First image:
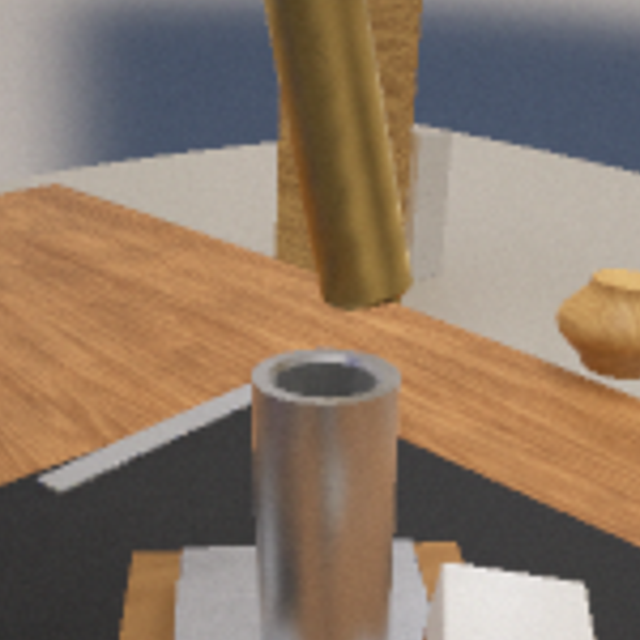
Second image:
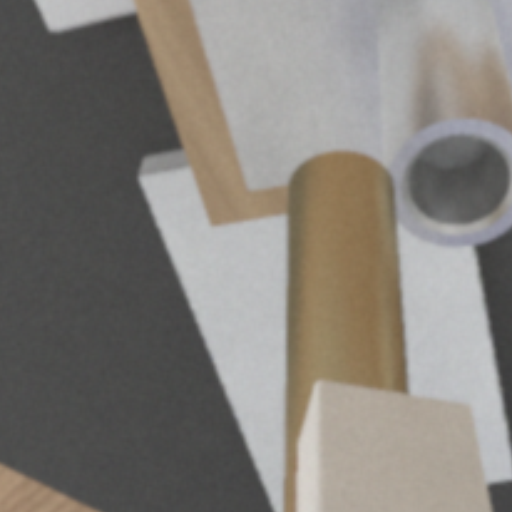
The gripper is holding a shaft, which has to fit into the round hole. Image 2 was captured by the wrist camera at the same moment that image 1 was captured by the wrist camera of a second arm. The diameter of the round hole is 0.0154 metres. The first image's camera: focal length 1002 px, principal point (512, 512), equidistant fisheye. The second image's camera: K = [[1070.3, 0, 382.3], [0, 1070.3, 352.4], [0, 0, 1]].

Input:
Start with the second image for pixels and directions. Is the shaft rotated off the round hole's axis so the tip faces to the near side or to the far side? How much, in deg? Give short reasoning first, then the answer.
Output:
If it were straight, the shaft would be seen about 31° from end-on
It's seen about 44° from end-on
Its tail end leans 44 - 31 = 13° to the far side, so its tip points to the near side
=> near side, 13°
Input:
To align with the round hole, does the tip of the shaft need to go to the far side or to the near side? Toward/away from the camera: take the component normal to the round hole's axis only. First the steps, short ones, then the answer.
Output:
The second image: tip at (341, 184), round hole at (460, 185)
The first image: tip at (369, 296), round hole at (326, 374)
Let g be the gap along the axis, d the offset away from the second image's camera, and s the offset to the right in the second image
s ≈ -17.2 mm
In the second image it looks -3.0 mm out along the axis: 0.53 g + 0.84 d + 0.09 s = -3.0
In the first image it looks 12.7 mm out along the axis: 0.93 g + 0.01 d - 0.37 s = 12.7
Solving: g = 6.9 mm, d = -6.1 mm
=> far side
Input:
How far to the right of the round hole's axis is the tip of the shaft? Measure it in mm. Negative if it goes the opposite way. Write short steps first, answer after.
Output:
Tip at (341, 184), round hole at (460, 185)
Gap along the axis ≈ 6.9 mm
Pushed straight in, it lands at (341, 159)
Its miss has a component of 116.4 px left
Scale that way ≈ 6.78 px/mm
Offset = 116.4 / 6.78 = 17.2 mm
=> -17.2
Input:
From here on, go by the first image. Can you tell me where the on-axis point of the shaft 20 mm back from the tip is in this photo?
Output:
(346, 177)
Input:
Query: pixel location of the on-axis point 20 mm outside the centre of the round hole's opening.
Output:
(329, 243)
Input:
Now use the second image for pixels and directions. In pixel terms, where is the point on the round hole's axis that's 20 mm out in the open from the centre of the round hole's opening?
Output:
(472, 264)
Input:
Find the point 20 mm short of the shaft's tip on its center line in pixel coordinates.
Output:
(344, 292)
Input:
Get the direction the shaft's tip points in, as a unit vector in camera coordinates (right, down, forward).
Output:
[-0.04, -0.80, 0.60]
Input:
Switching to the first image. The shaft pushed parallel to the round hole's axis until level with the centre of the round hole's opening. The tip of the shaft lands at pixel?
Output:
(367, 336)
